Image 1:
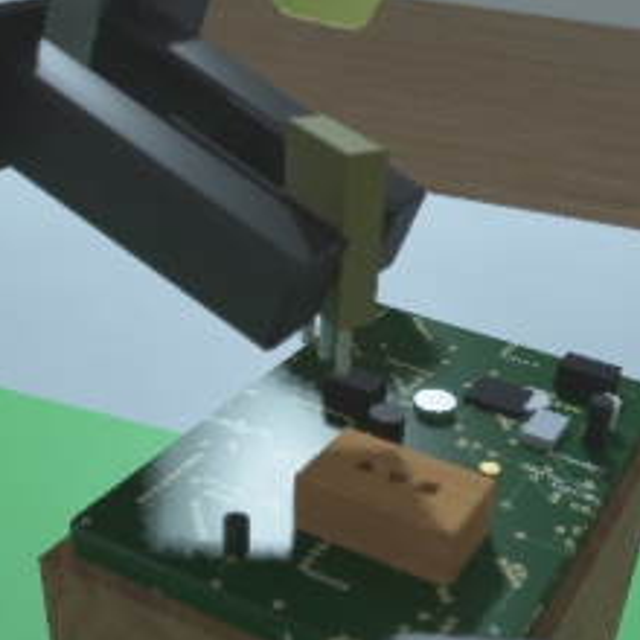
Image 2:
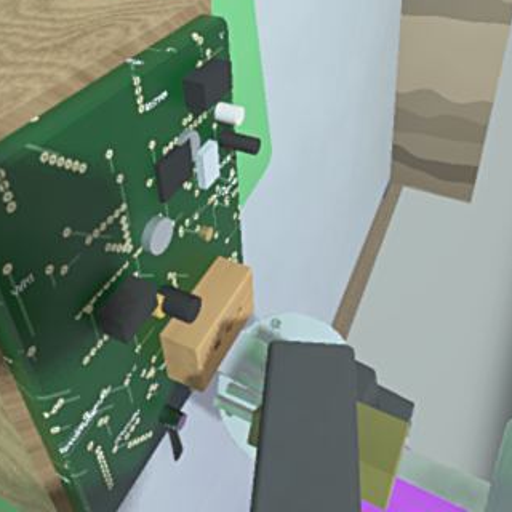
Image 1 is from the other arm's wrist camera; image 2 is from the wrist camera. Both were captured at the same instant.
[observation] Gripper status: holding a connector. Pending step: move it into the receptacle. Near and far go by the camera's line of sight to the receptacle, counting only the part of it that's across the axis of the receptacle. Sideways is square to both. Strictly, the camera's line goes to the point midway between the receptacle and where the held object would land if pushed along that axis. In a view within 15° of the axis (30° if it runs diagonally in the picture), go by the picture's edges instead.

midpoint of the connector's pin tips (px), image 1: (324, 356)
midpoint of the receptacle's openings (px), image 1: (397, 476)
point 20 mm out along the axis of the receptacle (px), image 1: (409, 353)
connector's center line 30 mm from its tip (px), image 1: (334, 160)
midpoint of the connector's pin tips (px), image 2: (228, 387)
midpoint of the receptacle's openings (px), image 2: (229, 328)
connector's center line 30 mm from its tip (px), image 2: (378, 455)
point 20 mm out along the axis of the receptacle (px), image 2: (308, 360)
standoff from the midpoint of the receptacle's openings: 10 mm
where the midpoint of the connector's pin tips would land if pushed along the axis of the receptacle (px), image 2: (184, 367)
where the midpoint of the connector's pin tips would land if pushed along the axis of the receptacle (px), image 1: (322, 413)
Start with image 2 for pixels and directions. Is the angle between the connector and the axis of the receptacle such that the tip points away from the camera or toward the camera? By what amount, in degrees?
0.0°
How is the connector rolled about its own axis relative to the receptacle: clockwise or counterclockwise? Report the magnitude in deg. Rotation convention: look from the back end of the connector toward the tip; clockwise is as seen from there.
clockwise, 29.3°
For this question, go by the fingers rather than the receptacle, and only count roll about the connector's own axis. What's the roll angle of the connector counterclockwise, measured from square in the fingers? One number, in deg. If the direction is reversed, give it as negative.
-29.3
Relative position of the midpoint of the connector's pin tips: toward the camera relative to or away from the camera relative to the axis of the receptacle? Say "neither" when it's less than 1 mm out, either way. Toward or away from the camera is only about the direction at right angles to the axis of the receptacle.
toward
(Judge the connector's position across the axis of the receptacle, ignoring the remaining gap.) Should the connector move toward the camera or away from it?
away
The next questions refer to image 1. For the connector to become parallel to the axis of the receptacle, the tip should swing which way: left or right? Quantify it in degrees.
0.0°
